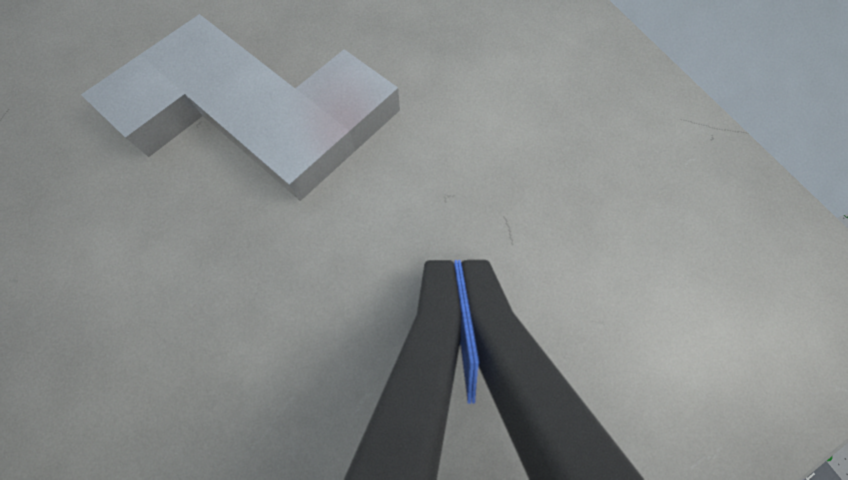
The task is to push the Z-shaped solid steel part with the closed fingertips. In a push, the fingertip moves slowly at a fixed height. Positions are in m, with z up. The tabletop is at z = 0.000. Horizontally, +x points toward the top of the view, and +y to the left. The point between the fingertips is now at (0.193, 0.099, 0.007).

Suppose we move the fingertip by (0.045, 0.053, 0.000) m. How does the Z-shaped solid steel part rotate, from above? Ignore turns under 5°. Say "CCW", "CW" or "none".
none

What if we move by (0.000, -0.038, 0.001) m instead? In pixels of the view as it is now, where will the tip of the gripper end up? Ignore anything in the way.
(585, 276)

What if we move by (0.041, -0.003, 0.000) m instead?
(461, 157)

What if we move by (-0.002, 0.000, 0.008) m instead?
(459, 276)

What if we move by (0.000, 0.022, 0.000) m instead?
(383, 277)

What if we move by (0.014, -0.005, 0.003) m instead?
(473, 229)
